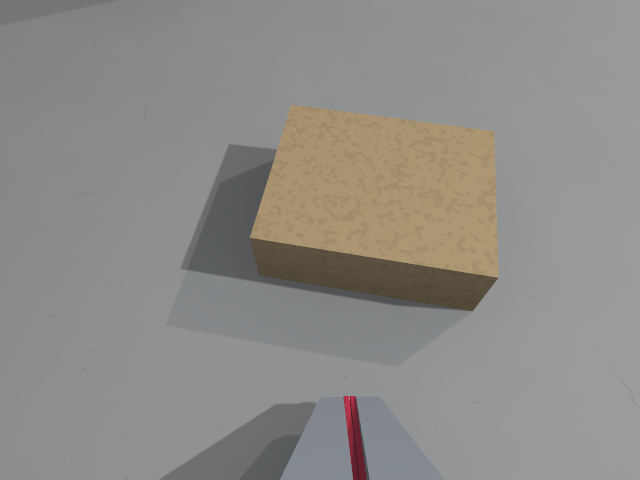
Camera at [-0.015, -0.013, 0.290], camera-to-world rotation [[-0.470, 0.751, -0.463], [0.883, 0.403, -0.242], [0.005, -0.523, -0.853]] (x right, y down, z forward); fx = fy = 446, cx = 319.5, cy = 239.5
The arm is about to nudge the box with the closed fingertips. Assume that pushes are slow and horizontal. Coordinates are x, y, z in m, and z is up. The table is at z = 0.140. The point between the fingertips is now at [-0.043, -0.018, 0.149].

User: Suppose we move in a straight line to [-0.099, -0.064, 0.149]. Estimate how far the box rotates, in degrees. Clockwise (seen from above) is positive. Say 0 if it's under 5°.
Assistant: 28
